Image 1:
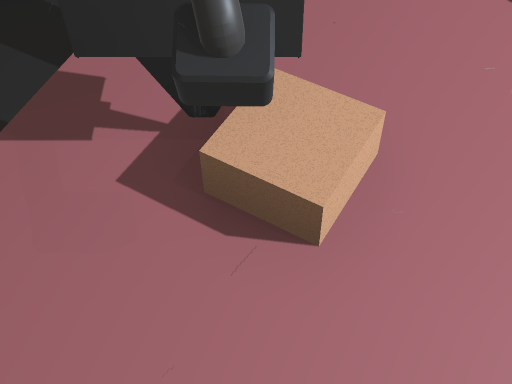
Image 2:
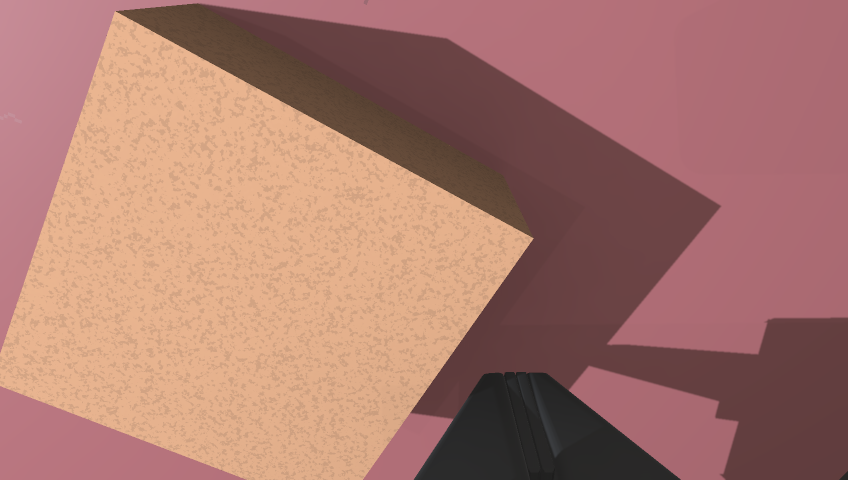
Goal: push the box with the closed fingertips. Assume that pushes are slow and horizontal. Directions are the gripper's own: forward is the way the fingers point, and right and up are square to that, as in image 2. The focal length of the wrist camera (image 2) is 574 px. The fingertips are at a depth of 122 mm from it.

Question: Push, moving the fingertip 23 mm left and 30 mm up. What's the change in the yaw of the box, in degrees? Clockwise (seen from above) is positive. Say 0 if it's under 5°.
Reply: -16

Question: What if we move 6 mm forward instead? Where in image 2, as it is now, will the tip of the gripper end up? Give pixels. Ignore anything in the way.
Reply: (510, 363)
